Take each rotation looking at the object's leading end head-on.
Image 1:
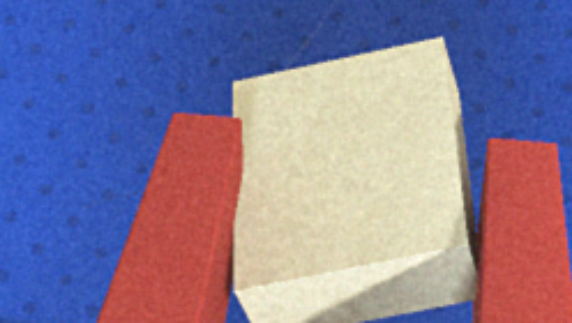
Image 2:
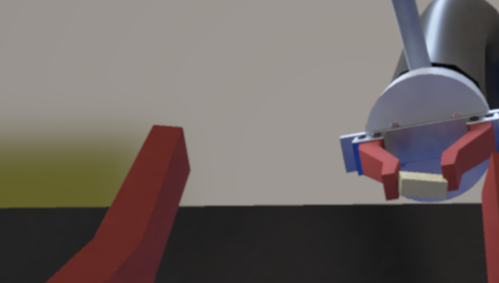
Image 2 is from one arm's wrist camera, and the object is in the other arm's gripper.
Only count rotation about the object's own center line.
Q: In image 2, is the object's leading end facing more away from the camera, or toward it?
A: Toward
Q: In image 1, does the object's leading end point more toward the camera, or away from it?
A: Away
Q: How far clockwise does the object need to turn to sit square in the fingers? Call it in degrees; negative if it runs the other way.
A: -15
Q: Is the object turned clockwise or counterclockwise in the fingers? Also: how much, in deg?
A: 15° clockwise
